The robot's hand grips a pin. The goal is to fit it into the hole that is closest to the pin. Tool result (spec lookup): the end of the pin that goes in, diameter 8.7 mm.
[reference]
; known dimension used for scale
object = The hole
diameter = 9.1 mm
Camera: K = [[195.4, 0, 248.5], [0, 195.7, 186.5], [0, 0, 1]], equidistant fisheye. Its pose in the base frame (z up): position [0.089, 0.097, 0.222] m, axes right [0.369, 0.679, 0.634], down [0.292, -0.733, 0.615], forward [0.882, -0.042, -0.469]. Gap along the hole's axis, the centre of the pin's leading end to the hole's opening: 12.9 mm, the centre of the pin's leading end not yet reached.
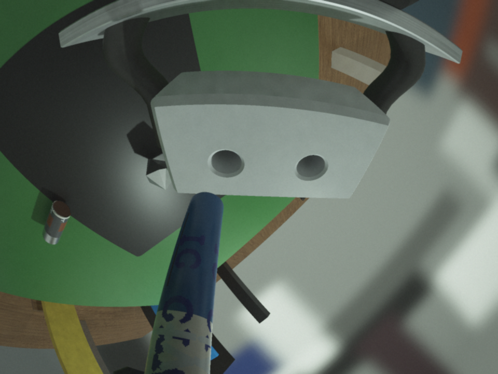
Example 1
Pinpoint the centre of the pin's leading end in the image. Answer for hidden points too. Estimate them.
(207, 204)

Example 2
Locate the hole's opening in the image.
(225, 164)

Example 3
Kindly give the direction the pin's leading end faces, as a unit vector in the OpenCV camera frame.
[-0.03, -0.53, 0.85]

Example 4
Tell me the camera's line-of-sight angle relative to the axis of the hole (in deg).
41.2°

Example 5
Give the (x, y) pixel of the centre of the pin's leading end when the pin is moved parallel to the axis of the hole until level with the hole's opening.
(213, 170)

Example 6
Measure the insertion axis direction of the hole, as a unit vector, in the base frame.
[0.38, 0.51, -0.77]

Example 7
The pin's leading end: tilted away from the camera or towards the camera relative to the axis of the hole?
Away

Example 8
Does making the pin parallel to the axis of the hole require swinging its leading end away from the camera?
No

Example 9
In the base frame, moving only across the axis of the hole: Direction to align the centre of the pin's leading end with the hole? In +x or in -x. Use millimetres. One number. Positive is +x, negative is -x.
-0.5

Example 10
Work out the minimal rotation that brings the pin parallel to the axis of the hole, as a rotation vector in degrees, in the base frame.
[7, 10, 10]

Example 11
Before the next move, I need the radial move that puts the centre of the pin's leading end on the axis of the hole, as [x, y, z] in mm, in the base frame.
[-0.5, 4.0, 2.4]

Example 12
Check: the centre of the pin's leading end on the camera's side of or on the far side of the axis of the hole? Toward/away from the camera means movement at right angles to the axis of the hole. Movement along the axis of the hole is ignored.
Far side

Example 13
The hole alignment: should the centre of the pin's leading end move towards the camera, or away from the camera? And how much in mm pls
Towards, 3.2 mm
